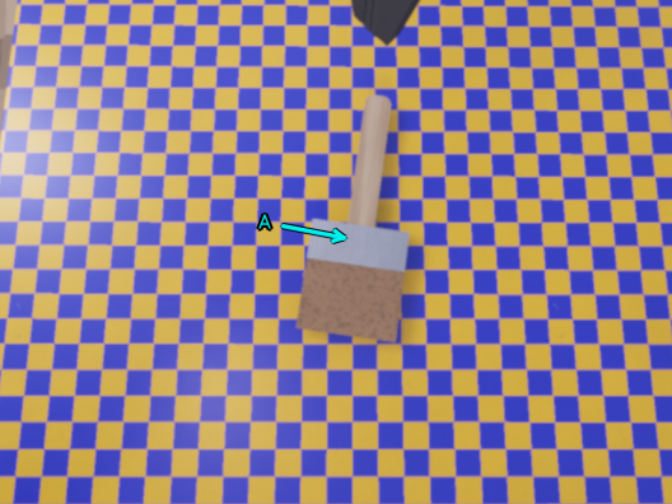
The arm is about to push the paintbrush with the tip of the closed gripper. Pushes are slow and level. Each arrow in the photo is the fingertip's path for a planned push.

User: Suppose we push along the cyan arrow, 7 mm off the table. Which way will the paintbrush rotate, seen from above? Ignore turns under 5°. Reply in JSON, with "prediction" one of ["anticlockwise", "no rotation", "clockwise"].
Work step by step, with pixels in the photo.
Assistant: The push goes from (283, 226) to (343, 237).
In the photo, it goes mostly right.
The center of mass is at (358, 240).
The push's line passes through the center of mass.
Pushing right, through the center of mass, slides it with almost no turn.
Answer: {"prediction": "no rotation"}
